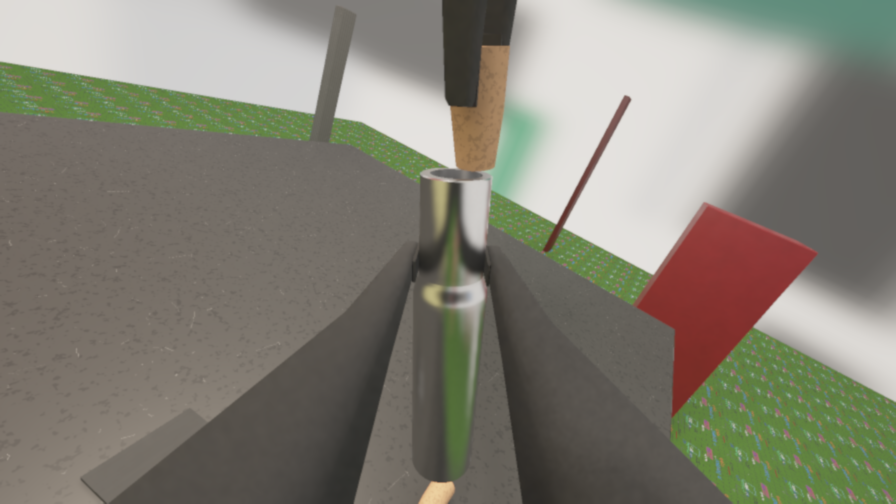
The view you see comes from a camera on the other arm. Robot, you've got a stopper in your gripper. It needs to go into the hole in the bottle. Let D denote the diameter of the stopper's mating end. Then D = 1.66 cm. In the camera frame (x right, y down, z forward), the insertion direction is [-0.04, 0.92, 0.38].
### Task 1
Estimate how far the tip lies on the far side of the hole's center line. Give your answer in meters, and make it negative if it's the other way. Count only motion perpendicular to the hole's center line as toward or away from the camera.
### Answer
0.0033

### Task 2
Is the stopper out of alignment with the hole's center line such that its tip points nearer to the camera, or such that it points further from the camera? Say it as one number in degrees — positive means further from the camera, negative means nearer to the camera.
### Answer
7.8

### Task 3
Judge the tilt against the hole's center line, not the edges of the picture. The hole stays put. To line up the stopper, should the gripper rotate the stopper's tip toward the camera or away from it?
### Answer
Rotate the tip 7.8° toward the camera.

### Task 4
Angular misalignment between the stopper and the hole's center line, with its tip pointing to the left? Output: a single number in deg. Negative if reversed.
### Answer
-2.4
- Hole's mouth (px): x=456, y=173
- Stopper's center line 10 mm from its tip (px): x=476, y=134
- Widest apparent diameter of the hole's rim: 53 px
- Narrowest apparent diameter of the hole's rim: 10 px
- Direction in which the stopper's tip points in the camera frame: [0.01, 0.87, 0.50]
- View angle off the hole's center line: 79.8 deg
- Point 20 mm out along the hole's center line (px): x=459, y=108
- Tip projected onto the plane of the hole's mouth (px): x=474, y=173
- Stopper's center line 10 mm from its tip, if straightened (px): x=477, y=134
